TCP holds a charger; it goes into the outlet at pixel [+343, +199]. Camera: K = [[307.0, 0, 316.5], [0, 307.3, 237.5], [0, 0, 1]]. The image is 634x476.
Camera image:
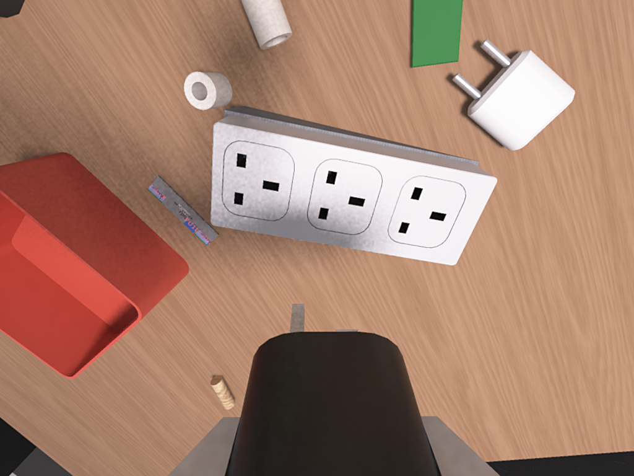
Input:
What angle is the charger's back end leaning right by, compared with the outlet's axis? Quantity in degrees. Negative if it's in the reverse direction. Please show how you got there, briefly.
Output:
Tip at (325,332)
30 mm back along its center line: (328,414)
If it were straight, that would be at (328,414)
The difference has a component of 0.0 px left
At about 3.59 px/mm, that's 0.0 / 3.59 = 0.0 mm
Its back end leans asin(0.0 / 30) = 0° that way
=> 0
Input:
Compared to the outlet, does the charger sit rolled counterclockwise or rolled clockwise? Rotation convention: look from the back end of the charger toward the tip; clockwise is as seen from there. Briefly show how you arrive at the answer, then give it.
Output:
Across its tip, its midline runs from (294,332) to (357,332)
Matched to the outlet, that would run from (294,328) to (356,336)
So it's rolled about 11° counterclockwise
=> counterclockwise
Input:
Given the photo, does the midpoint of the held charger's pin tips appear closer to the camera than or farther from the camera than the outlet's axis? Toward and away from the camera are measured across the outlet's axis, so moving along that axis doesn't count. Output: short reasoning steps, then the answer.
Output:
Tip at (325,332), outlet at (343,199)
Gap along the axis ≈ 82.0 mm
Pushed straight in, it lands at (322,228)
Its miss has a component of 26.4 px farther from the camera
Scale that way ≈ 1.56 px/mm
Offset = 26.4 / 1.56 = 16.9 mm
=> farther
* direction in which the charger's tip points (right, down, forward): [0.00, -0.49, 0.87]
